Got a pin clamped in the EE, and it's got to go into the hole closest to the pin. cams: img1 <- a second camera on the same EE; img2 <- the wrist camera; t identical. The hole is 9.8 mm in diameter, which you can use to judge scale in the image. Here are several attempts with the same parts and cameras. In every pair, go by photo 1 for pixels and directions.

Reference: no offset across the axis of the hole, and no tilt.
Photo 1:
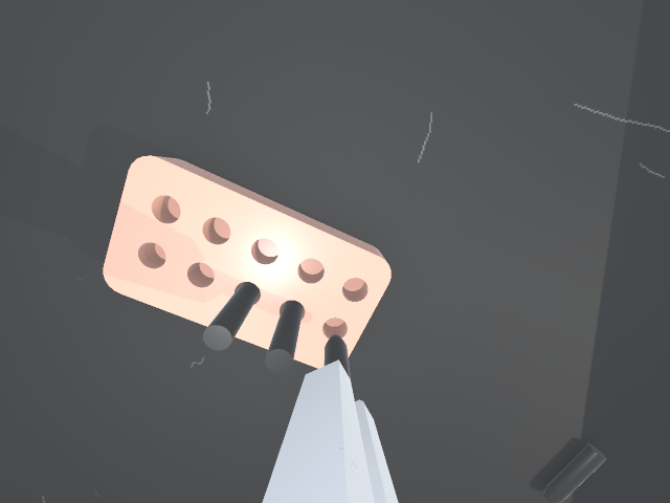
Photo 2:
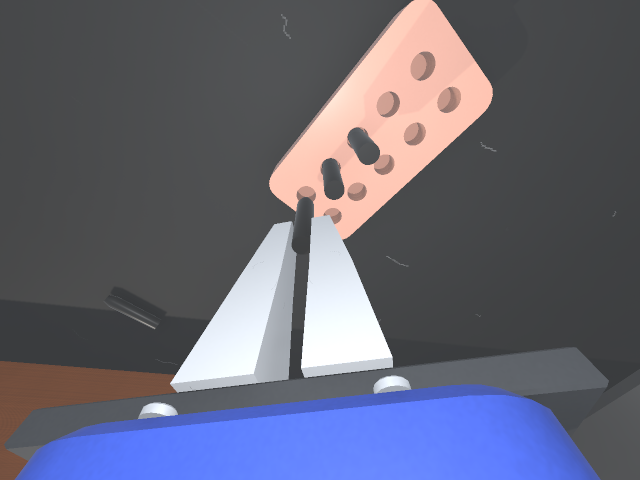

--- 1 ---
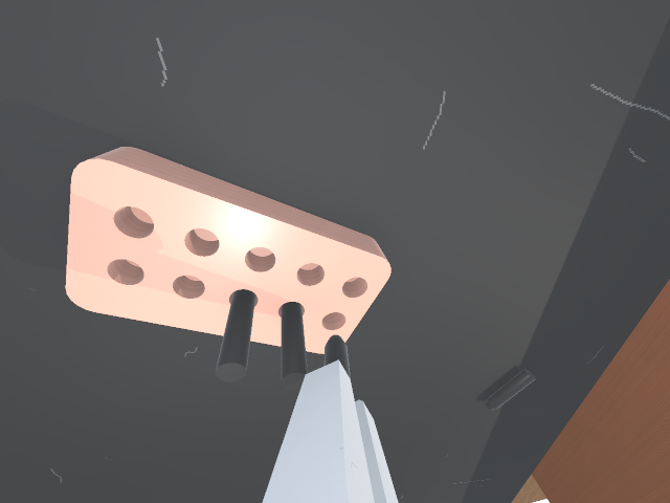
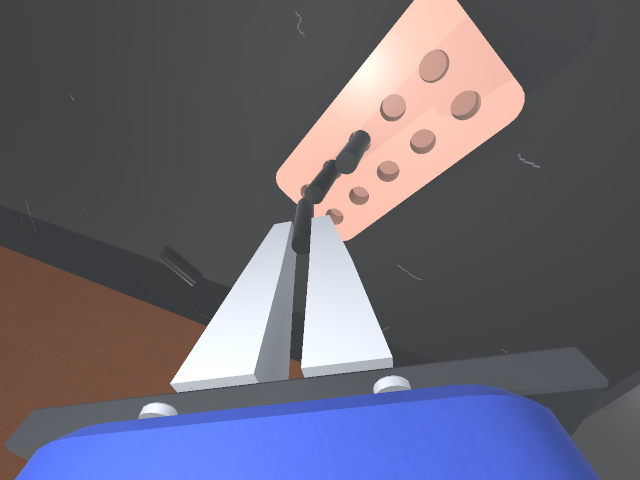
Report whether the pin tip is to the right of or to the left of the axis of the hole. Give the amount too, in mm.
Left, 1.0 mm
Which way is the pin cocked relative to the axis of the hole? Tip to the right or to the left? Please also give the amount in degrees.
Right, 5°
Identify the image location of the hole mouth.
[333, 321]
